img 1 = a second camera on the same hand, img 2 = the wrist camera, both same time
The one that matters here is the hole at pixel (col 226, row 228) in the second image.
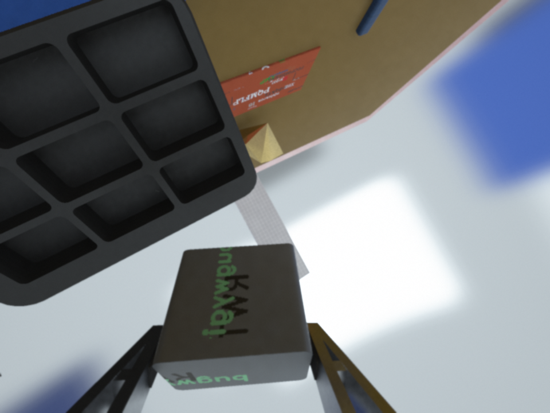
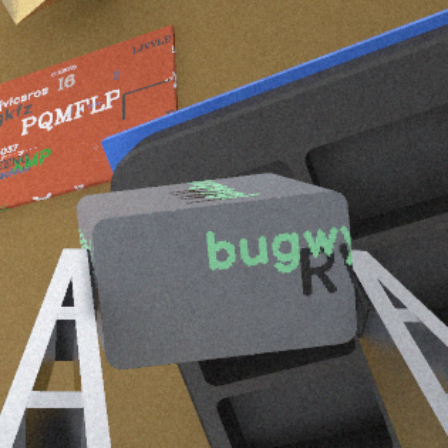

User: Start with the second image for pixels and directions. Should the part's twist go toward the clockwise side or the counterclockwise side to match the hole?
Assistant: counterclockwise
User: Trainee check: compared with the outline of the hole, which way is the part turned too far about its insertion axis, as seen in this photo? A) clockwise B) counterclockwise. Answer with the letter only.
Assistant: A
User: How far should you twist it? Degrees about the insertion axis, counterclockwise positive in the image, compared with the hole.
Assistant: +15
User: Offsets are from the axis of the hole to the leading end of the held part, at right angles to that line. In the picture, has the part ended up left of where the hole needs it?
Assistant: Yes
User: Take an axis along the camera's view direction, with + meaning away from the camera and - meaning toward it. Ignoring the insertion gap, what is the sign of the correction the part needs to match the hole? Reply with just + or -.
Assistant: +
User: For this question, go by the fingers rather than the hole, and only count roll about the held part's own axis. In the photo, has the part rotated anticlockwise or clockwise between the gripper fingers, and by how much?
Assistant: It has rotated 7° anticlockwise between the fingers.
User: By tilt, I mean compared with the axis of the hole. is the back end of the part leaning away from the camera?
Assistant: no
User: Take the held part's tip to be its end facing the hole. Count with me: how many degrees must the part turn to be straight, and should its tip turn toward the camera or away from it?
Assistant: 15 degrees, toward the camera.
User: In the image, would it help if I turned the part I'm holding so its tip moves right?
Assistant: Yes
